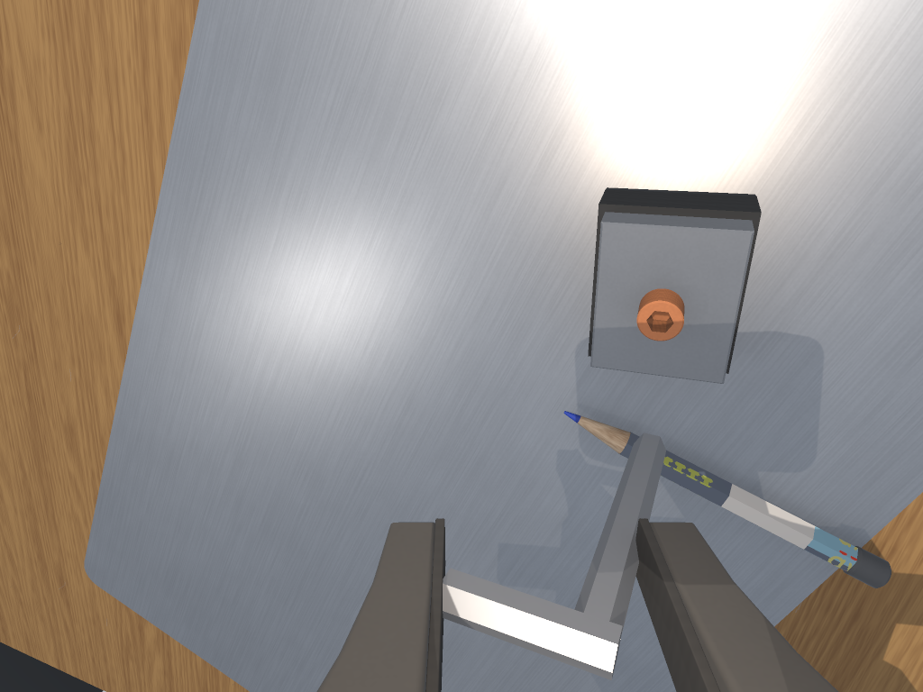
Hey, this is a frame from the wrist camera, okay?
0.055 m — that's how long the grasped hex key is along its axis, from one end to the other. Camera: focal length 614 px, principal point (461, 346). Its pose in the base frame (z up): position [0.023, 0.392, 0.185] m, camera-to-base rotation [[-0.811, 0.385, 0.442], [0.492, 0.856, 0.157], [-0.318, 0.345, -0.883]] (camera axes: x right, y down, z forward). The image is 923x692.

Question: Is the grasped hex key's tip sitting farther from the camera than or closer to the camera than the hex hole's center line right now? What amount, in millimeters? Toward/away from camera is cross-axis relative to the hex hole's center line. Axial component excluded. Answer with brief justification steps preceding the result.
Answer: Tip at (650, 446), hex hole at (660, 321)
Gap along the axis ≈ 51.5 mm
Pushed straight in, it lands at (662, 324)
Its miss has a component of 2.0 px farther from the camera
Scale that way ≈ 3.49 px/mm
Offset = 2.0 / 3.49 = 0.6 mm
Final answer: Farther, 0.6 mm
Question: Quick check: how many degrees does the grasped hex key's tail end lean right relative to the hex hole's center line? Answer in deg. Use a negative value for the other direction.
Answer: -5
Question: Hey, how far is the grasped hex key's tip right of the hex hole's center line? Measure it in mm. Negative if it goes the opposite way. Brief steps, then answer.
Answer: Tip at (650, 446), hex hole at (660, 321)
Gap along the axis ≈ 51.5 mm
Pushed straight in, it lands at (662, 324)
Its miss has a component of 3.0 px right
Scale that way ≈ 4.09 px/mm
Offset = 3.0 / 4.09 = 0.7 mm
Final answer: 0.7
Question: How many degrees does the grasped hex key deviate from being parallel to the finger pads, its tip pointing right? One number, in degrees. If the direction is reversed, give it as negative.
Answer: 23
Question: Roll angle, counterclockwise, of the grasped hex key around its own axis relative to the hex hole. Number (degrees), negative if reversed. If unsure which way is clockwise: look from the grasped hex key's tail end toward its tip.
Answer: -1
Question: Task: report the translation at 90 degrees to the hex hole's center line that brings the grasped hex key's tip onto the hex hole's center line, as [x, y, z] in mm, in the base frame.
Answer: [0.3, -0.9, 0.1]
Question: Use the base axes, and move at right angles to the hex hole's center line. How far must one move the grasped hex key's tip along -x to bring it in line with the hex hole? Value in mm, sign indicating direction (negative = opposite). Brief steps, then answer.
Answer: Move right ≈ -0.7 mm, along [-0.86, 0.51, 0.00]
Move farther from the camera ≈ -0.6 mm, along [0.50, 0.85, -0.14]
x: -0.7 × -0.86 + -0.6 × 0.5 = 0.3 mm
Final answer: -0.3
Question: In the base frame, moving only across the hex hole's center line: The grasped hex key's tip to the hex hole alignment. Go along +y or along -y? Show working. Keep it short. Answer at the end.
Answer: Move right ≈ -0.7 mm, along [-0.86, 0.51, 0.00]
Move farther from the camera ≈ -0.6 mm, along [0.50, 0.85, -0.14]
y: -0.7 × 0.51 + -0.6 × 0.85 = -0.9 mm
Final answer: -y
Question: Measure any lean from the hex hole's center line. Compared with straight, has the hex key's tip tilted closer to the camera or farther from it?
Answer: Farther from the camera.
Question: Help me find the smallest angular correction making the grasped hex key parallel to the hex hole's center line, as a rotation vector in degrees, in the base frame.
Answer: [-12, 2, 1]
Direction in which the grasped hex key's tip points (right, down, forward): [0.40, -0.29, 0.87]
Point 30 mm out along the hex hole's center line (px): (653, 383)
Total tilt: 12 deg
